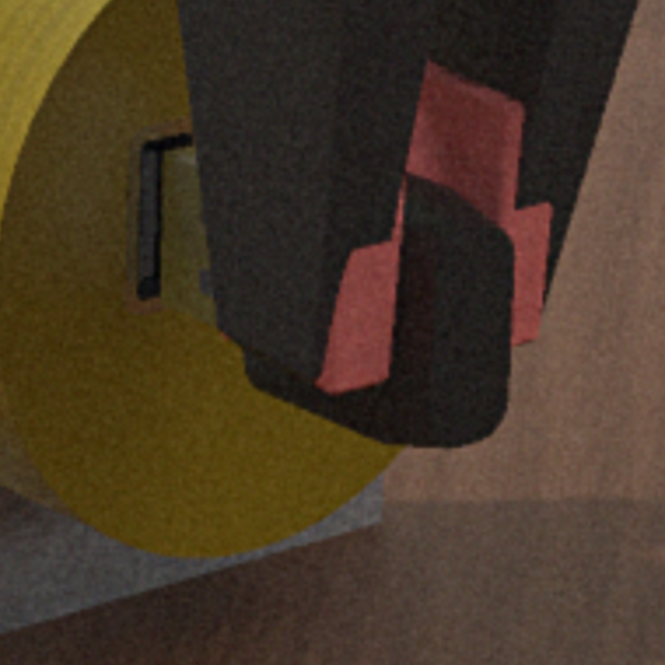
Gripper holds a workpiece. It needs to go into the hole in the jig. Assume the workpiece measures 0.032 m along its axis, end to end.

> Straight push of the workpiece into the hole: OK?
Yes. It's lined up and straight, so slide it straight in.
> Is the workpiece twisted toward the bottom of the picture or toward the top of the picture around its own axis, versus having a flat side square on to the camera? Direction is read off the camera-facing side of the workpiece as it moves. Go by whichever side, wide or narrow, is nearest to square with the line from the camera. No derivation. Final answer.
Down
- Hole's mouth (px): [164, 216]
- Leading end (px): [183, 223]
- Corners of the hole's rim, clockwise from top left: [139, 141], [192, 130], [188, 289], [136, 301]
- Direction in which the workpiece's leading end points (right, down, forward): [-0.64, -0.24, 0.73]
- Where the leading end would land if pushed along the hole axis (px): [164, 216]
